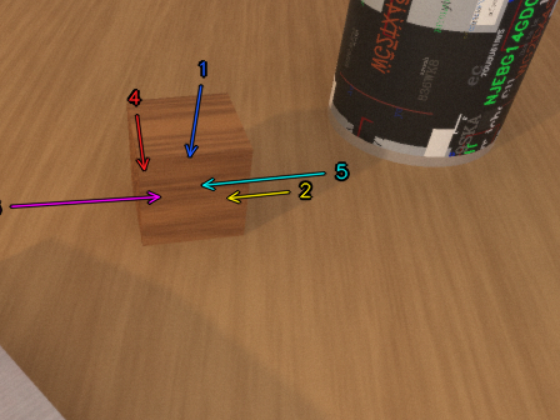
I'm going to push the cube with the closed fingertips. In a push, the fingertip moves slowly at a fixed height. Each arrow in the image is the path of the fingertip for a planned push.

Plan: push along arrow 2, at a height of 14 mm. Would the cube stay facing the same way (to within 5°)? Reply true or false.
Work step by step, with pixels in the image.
The push goes from (288, 192) to (228, 198).
In the image, it goes mostly left.
The center of mass is at (185, 168). Projected to the push's height, it's at (185, 179).
The push's line passes below the center of mass.
Pushing left, below the center of mass, turns it clockwise.
Answer: false
